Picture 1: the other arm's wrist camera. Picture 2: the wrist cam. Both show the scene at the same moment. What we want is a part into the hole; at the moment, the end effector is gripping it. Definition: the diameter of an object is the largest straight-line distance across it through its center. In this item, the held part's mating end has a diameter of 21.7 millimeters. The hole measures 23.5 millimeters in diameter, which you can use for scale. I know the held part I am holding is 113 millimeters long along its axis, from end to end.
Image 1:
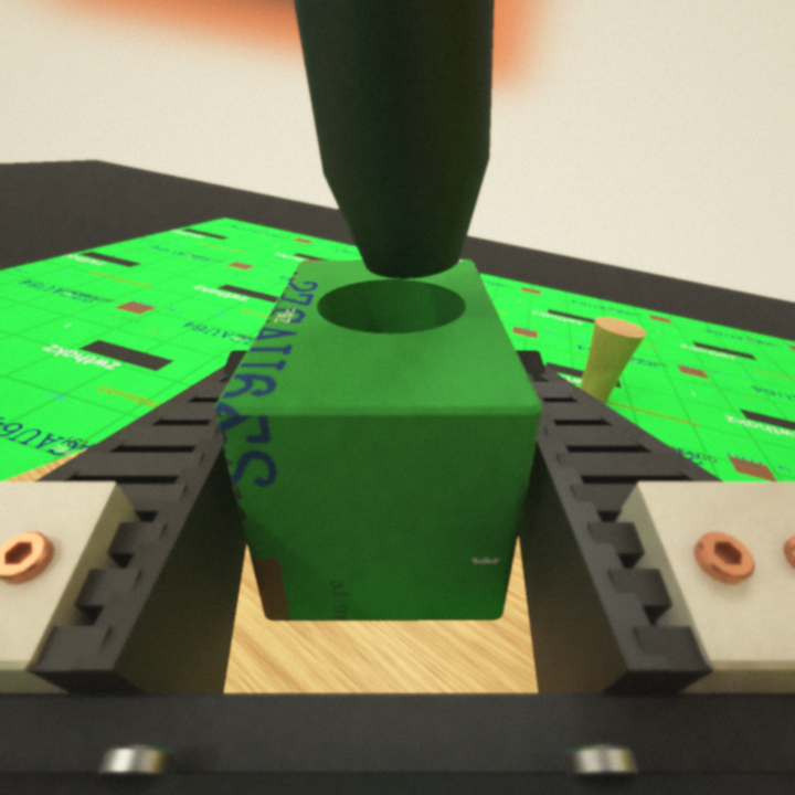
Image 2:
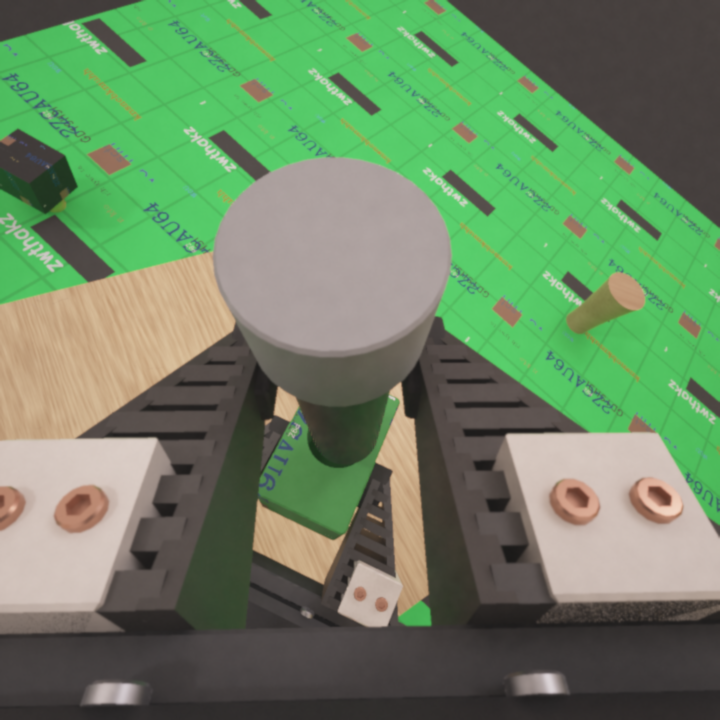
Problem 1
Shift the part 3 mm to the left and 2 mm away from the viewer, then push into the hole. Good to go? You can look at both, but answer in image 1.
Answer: No. Tilt the part's tail end 5° to the right and 6° away from the viewer, pivoting on its tip. Then make that move, and slide it straight in.
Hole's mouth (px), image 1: [391, 303]
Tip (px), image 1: [412, 258]
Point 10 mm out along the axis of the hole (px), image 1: [390, 238]
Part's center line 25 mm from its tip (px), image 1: [397, 49]
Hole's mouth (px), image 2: [338, 436]
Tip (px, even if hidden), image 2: [346, 439]
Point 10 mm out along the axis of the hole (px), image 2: [341, 429]
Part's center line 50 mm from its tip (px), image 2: [343, 398]
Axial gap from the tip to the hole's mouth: 8 mm
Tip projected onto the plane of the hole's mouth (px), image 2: [344, 444]
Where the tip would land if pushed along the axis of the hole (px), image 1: [411, 307]
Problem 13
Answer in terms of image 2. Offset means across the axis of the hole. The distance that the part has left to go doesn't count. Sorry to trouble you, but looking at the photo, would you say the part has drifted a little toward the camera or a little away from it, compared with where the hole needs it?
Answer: toward
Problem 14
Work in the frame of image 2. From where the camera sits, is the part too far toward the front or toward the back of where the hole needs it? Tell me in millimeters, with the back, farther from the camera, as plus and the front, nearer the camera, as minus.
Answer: -2 mm
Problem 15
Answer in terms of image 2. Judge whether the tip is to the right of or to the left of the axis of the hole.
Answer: Right
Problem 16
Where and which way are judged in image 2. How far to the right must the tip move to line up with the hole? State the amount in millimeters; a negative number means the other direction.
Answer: -3
